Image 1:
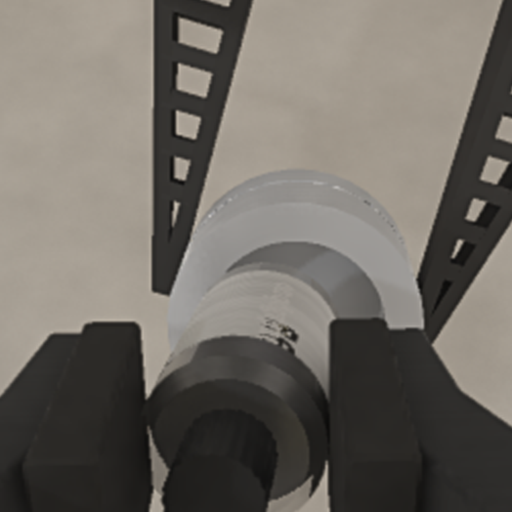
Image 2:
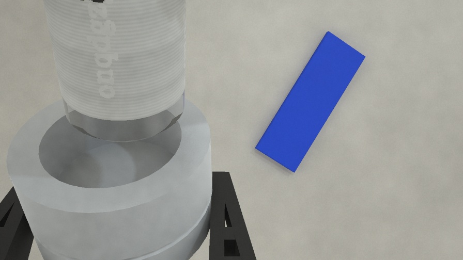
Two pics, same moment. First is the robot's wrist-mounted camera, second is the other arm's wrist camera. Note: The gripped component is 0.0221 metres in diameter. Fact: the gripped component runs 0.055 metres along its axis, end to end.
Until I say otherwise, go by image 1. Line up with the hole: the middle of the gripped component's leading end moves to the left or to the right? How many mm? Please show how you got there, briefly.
Leading end at (268, 331), hole at (294, 329)
Gap along the axis ≈ 8.0 mm
Pushed straight in, it lands at (270, 312)
Its miss has a component of 25.4 px to the left
Scale that way ≈ 6.38 px/mm
Offset = 25.4 / 6.38 = 4.0 mm
Final answer: 4.0 mm right
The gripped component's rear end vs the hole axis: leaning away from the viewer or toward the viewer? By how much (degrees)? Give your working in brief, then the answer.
If it were straight, the gripped component would be seen about 21° from end-on
It's seen about 19° from end-on
Its rear end leans 21 - 19 = 2° toward the viewer, so its leading end points away from the viewer
Final answer: 2° toward
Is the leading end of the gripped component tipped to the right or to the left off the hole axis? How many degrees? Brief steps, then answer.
Leading end at (268, 331)
50 mm back along its center line: (221, 479)
If it were straight, that would be at (251, 496)
The difference has a component of 31.5 px to the left
At about 9.32 px/mm, that's 31.5 / 9.32 = 3.4 mm
Its rear end leans asin(3.4 / 50) = 4° that way, so its leading end points to the right
Final answer: 4° right
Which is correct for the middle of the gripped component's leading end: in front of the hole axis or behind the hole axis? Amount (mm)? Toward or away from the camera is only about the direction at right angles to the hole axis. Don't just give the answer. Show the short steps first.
Image 1: leading end at (268, 331), hole at (294, 329)
Image 2: leading end at (126, 111), hole at (111, 138)
Let g be the gap along the axis, d the offset away from image 1's camera, and s the offset to the right in image 1
s ≈ -4.0 mm
In image 1 it looks 0.4 mm out along the axis: 0.35 g + 0.94 d + 0.03 s = 0.4
In image 2 it looks 4.5 mm out along the axis: 0.79 g + 0.61 d + 0.06 s = 4.5
Solving: g = 7.8 mm, d = -2.4 mm
Final answer: 2.4 mm in front
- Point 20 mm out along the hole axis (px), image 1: (292, 379)
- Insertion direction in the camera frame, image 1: [0.04, -0.44, 0.90]
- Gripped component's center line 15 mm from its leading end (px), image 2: (120, 41)
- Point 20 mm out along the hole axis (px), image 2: (94, 51)
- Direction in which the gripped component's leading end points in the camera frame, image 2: [-0.07, 0.77, 0.63]
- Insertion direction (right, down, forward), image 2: [0.00, 0.78, 0.62]
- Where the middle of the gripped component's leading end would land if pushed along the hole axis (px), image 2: (132, 143)
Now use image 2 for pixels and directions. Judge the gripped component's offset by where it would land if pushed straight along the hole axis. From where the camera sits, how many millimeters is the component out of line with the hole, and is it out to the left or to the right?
3.8 mm, to the right
